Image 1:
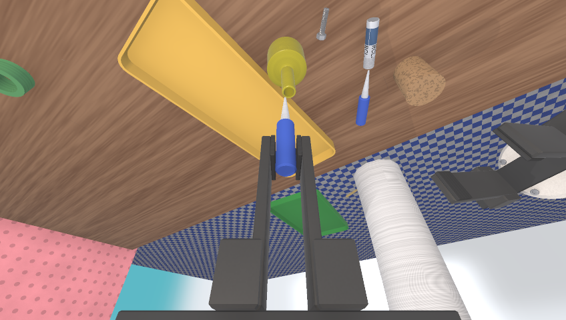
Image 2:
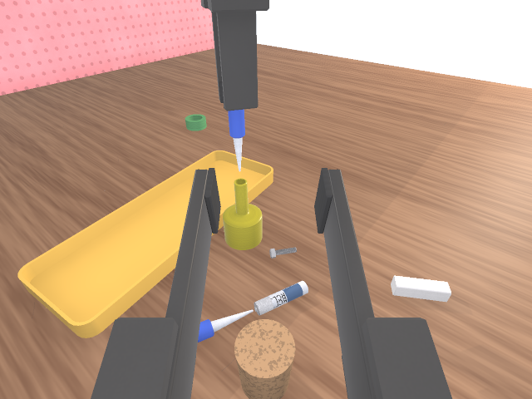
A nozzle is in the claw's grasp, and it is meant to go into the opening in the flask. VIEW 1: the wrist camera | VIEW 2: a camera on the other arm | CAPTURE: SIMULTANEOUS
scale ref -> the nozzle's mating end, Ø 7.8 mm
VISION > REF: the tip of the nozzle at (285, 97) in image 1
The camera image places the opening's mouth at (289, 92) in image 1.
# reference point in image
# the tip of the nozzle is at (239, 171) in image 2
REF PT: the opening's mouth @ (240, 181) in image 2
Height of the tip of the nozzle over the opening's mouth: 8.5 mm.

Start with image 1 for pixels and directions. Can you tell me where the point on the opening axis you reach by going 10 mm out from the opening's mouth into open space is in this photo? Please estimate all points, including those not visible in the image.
(289, 99)
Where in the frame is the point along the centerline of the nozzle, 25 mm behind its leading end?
(285, 118)
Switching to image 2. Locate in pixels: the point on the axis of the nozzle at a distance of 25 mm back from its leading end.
(238, 143)
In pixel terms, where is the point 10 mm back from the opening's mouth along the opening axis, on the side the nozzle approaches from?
(240, 171)
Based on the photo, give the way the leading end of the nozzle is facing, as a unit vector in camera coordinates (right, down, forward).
[0.01, 0.82, 0.58]
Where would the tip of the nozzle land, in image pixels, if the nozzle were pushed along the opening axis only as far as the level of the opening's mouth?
(240, 179)
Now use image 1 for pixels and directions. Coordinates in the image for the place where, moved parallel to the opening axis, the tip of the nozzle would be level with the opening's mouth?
(284, 91)
